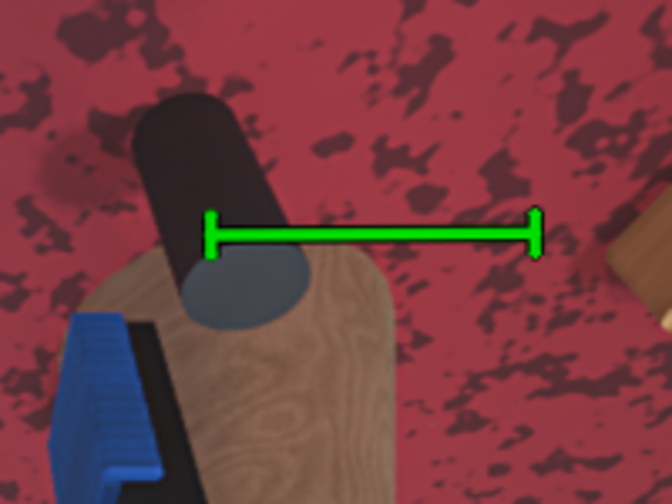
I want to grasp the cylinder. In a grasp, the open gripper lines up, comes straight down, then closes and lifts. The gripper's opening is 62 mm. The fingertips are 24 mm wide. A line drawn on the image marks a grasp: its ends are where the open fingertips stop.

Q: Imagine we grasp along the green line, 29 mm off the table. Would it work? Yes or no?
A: No
